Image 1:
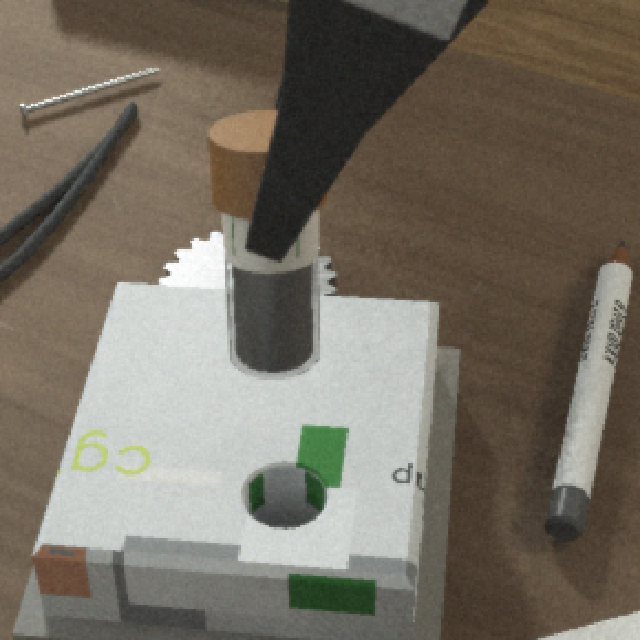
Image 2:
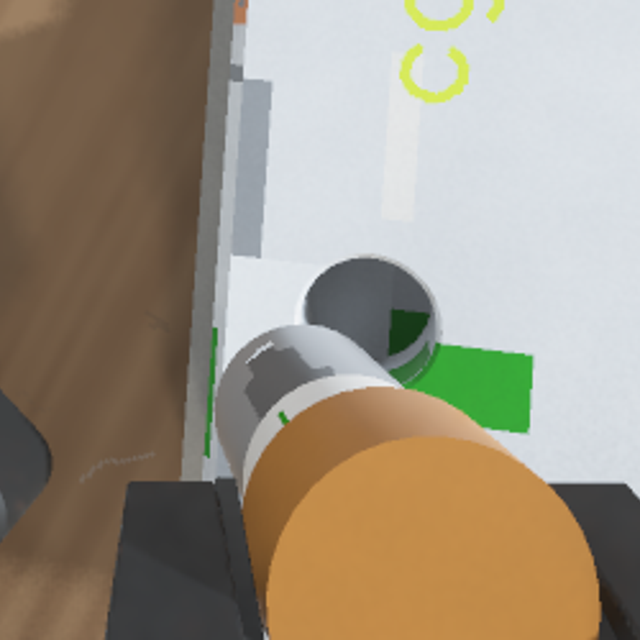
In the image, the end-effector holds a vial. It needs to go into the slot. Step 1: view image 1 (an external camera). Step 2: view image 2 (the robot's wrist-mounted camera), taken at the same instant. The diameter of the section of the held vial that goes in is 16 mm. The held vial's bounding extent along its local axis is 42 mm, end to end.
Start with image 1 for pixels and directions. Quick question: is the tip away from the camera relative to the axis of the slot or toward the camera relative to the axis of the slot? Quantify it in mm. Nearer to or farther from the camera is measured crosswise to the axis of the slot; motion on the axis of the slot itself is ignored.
toward, 5.3 mm

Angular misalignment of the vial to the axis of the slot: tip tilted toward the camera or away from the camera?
toward

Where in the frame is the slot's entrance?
(285, 494)

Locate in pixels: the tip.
(274, 359)

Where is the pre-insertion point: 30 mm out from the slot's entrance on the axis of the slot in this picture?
(281, 385)

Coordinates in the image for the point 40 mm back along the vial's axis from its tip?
(268, 143)

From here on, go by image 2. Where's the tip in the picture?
(299, 409)

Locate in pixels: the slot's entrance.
(367, 325)

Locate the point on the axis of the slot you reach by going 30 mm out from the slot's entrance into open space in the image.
(362, 386)

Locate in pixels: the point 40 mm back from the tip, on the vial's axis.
(422, 589)

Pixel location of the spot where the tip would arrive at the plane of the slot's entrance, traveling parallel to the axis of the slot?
(323, 319)

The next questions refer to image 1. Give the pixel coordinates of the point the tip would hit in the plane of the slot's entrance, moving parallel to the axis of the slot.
(281, 515)
